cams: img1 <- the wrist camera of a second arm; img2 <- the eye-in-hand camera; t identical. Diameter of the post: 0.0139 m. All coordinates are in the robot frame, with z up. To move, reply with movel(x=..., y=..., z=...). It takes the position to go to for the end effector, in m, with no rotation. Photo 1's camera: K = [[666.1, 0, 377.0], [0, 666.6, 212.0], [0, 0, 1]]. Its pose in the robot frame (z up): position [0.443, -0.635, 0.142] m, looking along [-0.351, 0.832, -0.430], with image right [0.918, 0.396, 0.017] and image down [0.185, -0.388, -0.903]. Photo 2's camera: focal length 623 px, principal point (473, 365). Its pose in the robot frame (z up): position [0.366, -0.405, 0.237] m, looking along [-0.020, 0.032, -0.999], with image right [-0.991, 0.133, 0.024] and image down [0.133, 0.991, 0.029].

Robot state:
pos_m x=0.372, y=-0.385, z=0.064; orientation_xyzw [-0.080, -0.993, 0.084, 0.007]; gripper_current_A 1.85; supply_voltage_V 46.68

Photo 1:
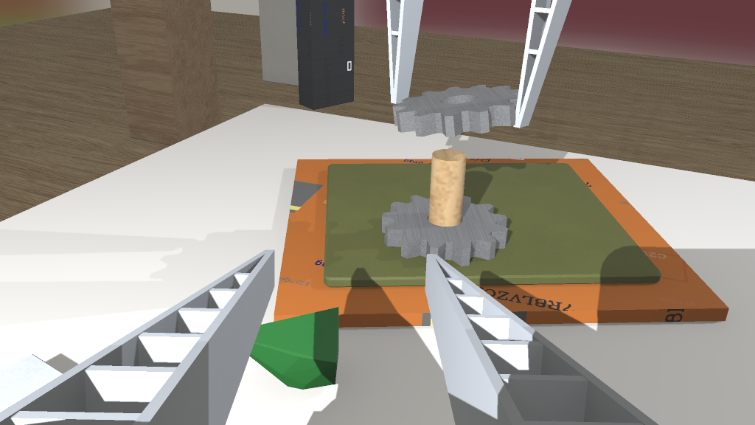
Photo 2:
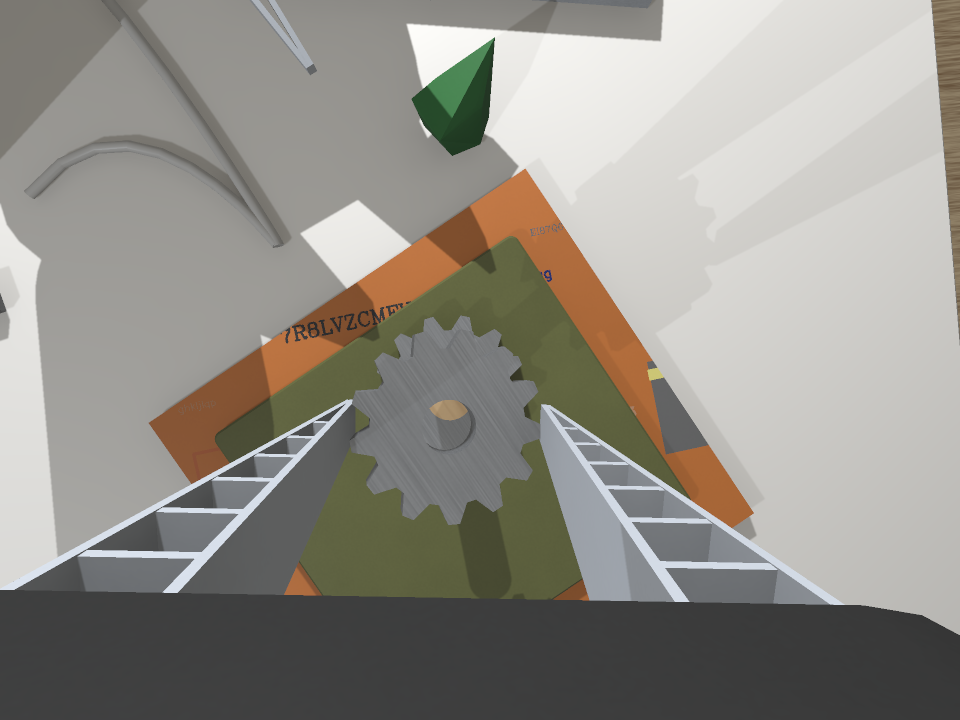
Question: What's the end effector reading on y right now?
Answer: -0.385 m
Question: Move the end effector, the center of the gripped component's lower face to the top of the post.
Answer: movel(x=0.370, y=-0.391, z=0.050)
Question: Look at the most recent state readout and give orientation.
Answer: [-0.080, -0.993, 0.084, 0.007]
